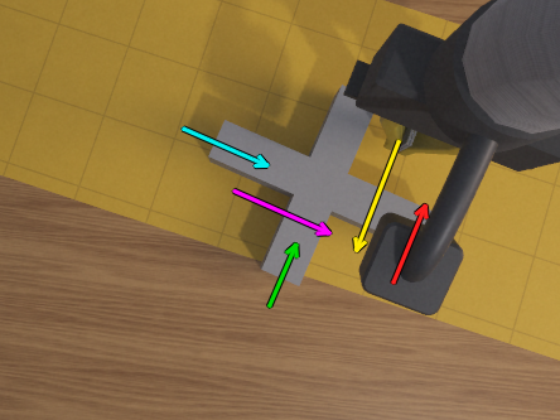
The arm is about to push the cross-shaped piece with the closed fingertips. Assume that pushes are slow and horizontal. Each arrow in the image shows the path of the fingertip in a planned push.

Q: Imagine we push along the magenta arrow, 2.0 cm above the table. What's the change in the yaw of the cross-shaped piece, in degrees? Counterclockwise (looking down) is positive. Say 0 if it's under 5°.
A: 27
